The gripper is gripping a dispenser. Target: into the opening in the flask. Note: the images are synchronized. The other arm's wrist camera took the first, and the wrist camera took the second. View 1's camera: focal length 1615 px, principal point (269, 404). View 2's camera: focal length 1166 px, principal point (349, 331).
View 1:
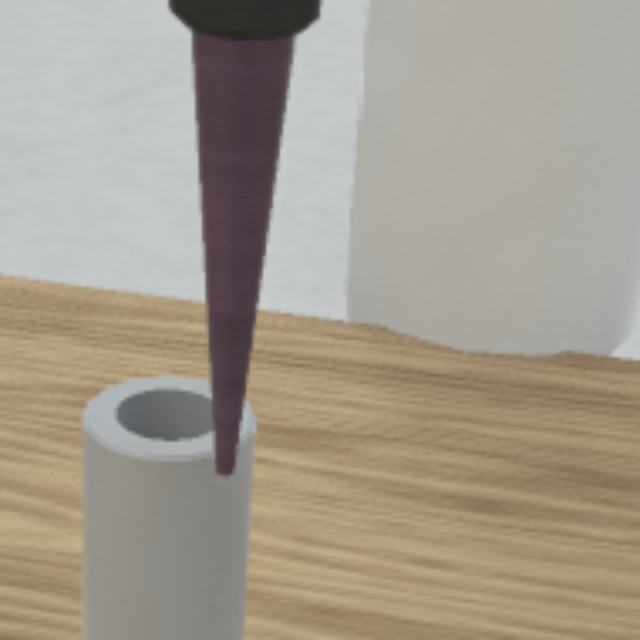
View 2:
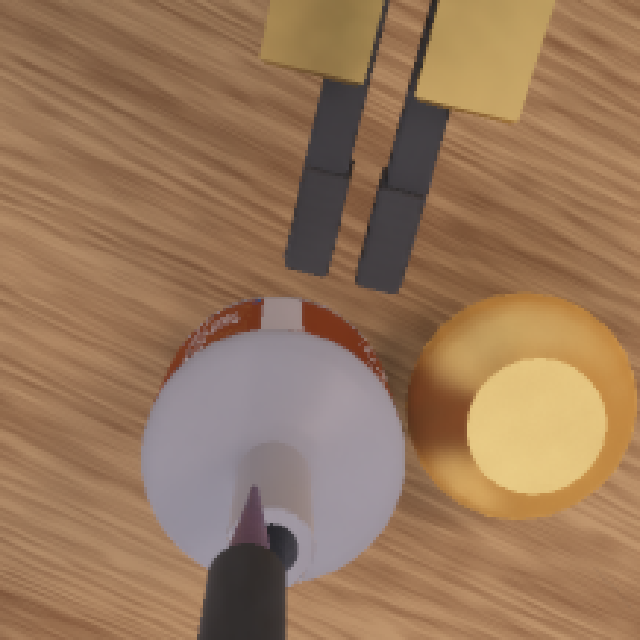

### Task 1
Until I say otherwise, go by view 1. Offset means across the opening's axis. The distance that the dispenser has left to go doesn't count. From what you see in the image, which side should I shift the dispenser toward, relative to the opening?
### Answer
The left
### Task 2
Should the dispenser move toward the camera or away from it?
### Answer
away
